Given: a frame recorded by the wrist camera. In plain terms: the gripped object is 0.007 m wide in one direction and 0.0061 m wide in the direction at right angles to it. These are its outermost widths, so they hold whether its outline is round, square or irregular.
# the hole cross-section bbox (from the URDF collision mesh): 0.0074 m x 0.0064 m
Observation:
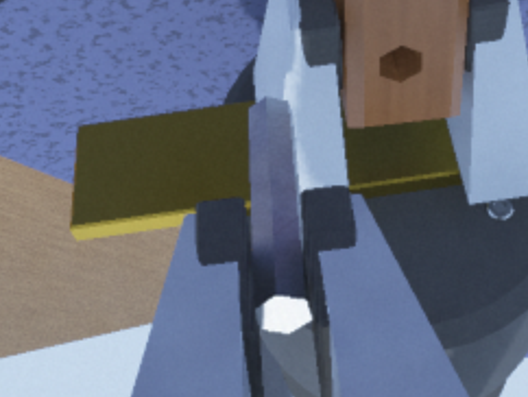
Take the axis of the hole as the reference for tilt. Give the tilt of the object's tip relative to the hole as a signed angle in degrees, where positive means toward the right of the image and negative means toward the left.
+2°
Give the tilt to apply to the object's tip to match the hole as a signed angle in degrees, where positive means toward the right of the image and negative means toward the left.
-2°
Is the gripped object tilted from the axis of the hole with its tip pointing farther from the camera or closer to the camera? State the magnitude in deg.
3° farther
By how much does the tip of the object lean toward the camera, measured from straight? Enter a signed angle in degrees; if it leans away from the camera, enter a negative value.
-3°
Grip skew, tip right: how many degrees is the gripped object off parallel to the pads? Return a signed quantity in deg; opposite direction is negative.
2
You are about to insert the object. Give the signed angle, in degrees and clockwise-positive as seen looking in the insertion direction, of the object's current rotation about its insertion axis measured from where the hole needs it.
-8°
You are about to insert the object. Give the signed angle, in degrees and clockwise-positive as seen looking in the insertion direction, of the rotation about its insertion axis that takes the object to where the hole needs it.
+8°
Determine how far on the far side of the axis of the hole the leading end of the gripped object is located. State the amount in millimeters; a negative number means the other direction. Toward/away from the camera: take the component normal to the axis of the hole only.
3.4
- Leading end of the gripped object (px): x=271, y=113
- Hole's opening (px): x=401, y=64
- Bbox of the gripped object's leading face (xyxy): [249, 96, 292, 129]
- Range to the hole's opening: 12.6 cm
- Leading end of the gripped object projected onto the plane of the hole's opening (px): x=270, y=108
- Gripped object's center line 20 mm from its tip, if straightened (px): x=283, y=226
